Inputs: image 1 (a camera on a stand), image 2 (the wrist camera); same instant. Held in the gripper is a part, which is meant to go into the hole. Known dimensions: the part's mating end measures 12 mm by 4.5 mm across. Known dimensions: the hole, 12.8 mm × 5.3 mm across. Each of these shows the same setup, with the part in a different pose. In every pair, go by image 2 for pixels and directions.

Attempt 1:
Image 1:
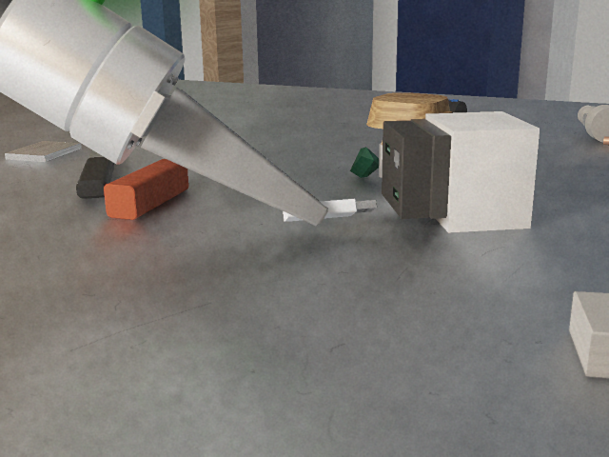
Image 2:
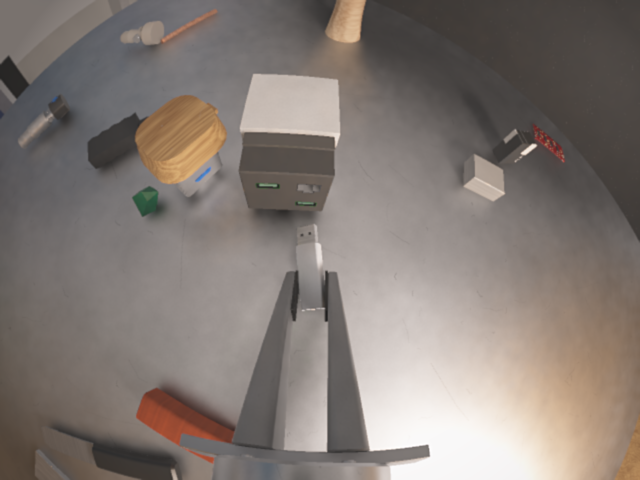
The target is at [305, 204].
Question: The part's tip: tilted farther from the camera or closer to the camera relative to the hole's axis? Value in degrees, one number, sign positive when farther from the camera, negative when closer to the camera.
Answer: -0.7

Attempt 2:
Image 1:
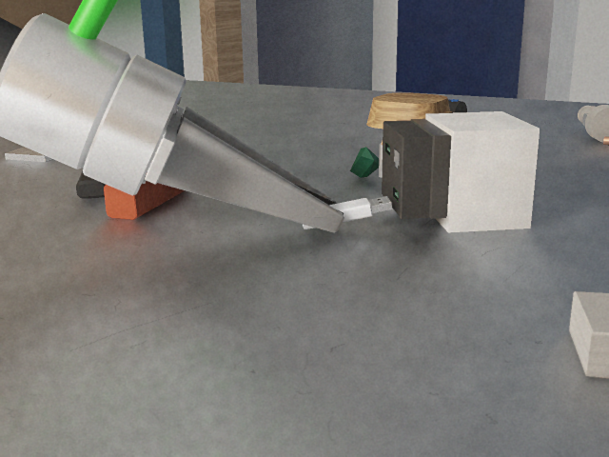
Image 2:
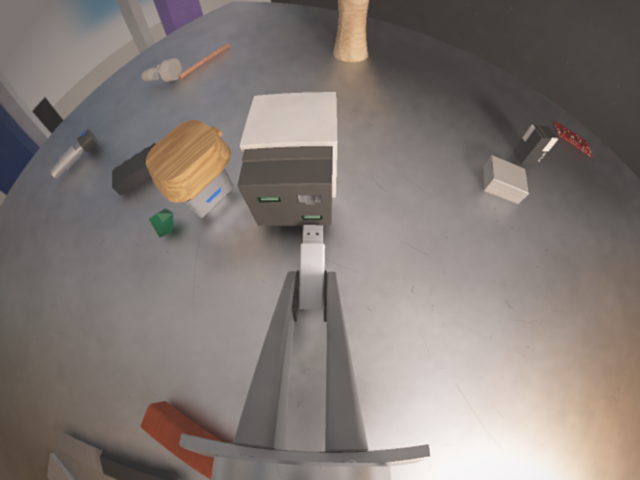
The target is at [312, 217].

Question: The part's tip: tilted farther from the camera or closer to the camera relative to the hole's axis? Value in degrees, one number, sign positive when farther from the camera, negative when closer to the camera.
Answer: -9.4

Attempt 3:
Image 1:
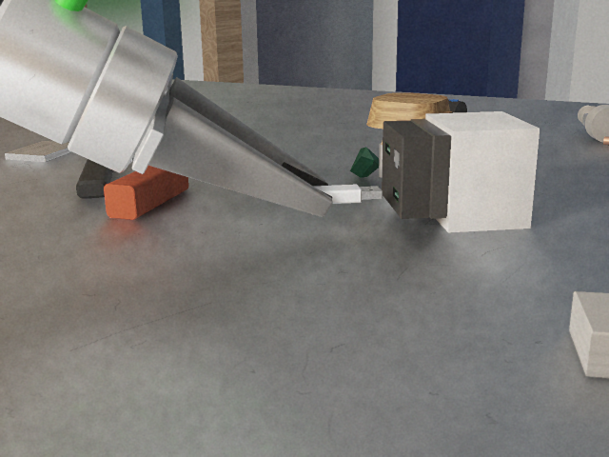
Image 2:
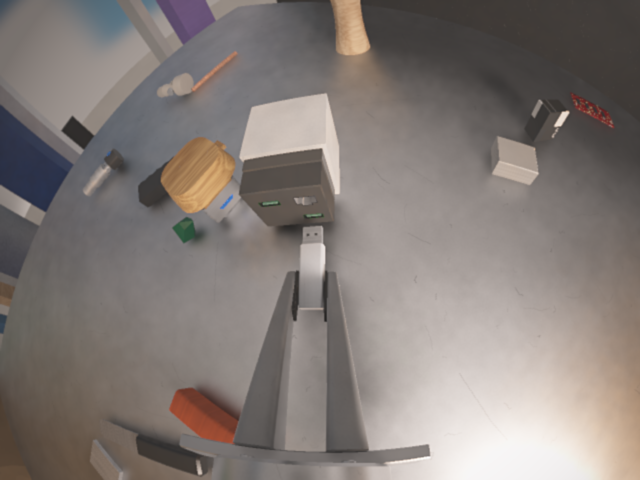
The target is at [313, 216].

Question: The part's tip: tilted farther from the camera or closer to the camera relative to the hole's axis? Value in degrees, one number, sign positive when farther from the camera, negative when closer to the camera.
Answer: 0.0

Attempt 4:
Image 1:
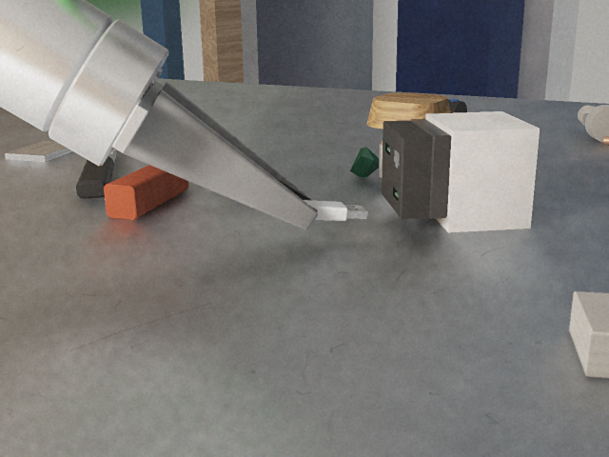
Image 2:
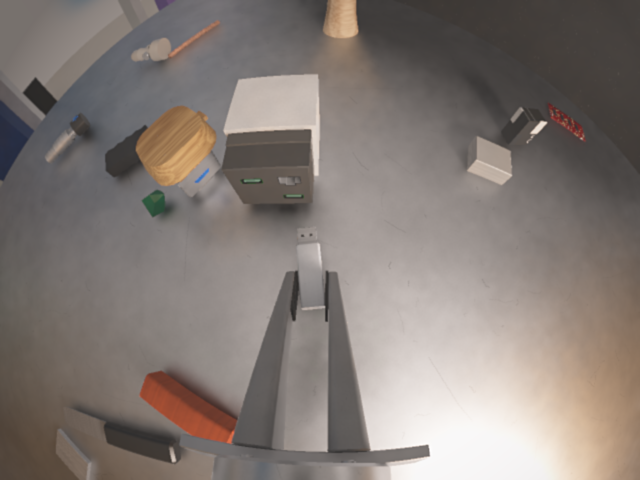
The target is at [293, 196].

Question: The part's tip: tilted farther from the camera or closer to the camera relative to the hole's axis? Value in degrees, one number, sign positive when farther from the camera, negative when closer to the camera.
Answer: 8.1

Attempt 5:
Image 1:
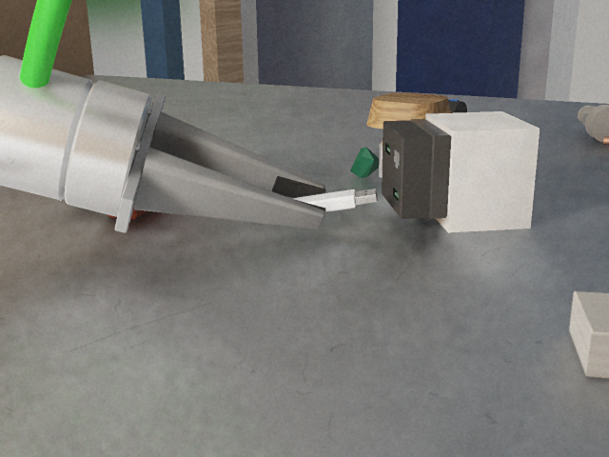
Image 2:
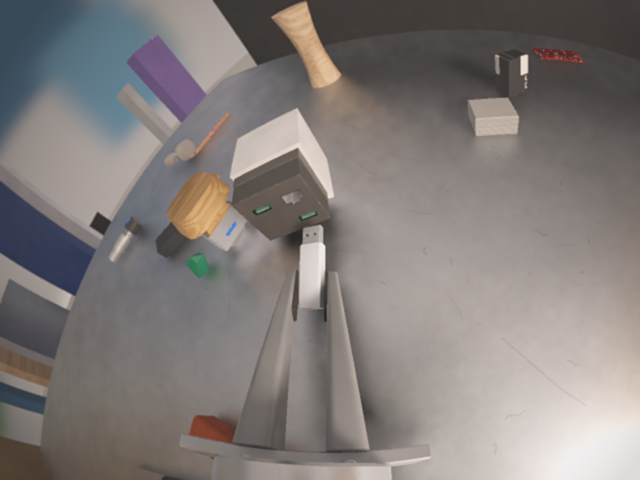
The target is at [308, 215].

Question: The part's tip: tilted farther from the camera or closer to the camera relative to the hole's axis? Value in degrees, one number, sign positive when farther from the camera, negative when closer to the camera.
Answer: -13.5
